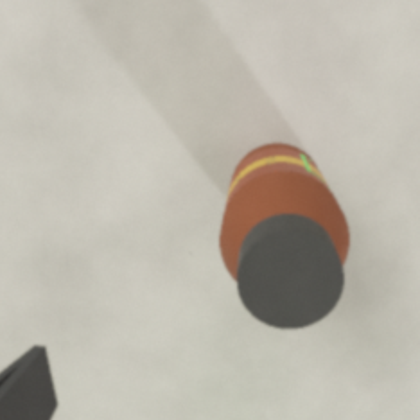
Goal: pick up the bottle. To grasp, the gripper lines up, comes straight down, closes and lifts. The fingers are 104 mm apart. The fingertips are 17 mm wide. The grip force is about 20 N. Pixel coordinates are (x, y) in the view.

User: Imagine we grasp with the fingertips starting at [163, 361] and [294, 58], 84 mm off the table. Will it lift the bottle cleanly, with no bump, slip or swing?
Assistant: No.
